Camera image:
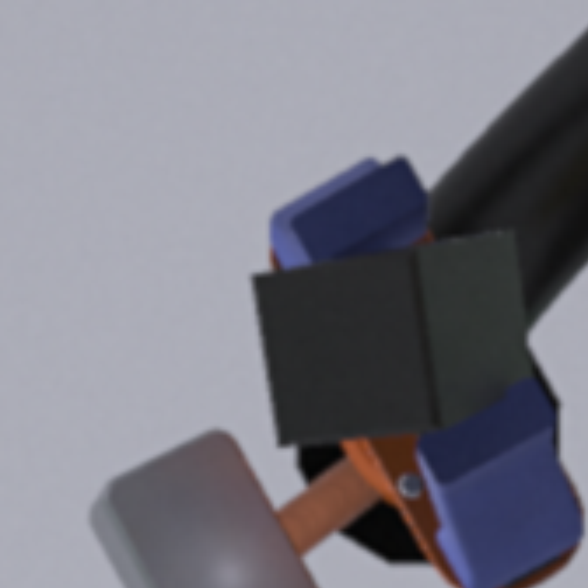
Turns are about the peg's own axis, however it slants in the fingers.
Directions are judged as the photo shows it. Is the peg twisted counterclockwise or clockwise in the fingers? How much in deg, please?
clockwise, 24 degrees
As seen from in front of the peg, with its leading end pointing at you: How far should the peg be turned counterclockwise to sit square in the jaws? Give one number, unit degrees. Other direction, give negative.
24
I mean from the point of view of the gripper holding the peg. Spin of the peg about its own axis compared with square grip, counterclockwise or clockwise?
counterclockwise
